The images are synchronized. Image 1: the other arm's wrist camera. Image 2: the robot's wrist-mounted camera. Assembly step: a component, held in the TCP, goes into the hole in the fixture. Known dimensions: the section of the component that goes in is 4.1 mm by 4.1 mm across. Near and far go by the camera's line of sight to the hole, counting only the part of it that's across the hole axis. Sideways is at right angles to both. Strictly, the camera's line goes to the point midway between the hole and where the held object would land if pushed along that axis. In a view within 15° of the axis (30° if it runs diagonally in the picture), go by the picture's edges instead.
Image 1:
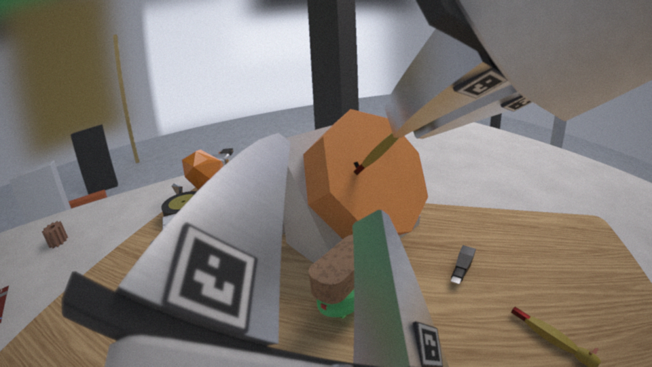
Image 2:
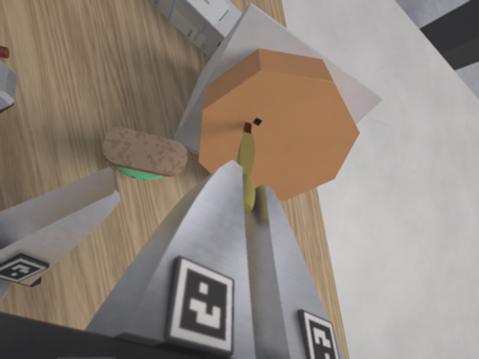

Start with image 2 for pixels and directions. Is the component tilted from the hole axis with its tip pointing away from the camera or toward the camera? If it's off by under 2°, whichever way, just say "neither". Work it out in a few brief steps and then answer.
If it were straight, the component would be seen about 33° from end-on
It's seen about 24° from end-on
Its back end leans 33 - 24 = 9° toward the camera, so its tip points away from the camera
=> away
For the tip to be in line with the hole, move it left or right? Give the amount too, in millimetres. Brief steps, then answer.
Tip at (247, 125), hole at (257, 121)
Gap along the axis ≈ 0.7 mm
Pushed straight in, it lands at (247, 124)
Its miss has a component of 9.8 px left
Scale that way ≈ 1.67 px/mm
Offset = 9.8 / 1.67 = 5.9 mm
=> right, 5.9 mm
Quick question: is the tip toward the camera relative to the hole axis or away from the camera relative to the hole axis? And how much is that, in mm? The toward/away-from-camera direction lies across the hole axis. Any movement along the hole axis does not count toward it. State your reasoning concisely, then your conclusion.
Image 2: tip at (247, 125), hole at (257, 121)
Image 1: tip at (356, 172), hole at (356, 164)
Let g be the gap along the axis, d the offset away from image 2's camera, and s the offset to the right in image 2
s ≈ -5.9 mm
In image 2 it looks 1.7 mm out along the axis: 0.54 g + 0.84 d + 0.03 s = 1.7
In image 1 it looks 4.3 mm across the axis (down is positive): 0.88 d - 0.47 s = 4.3
Solving: g = 0.8 mm, d = 1.7 mm
=> away, 1.7 mm
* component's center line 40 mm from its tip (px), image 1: (385, 144)
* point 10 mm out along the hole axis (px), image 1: (365, 159)
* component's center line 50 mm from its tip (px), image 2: (245, 170)
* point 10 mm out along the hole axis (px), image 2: (258, 131)
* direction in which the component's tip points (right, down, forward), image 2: [0.05, -0.57, 0.82]
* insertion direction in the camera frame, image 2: [0.01, -0.69, 0.72]
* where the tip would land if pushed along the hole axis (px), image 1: (356, 172)
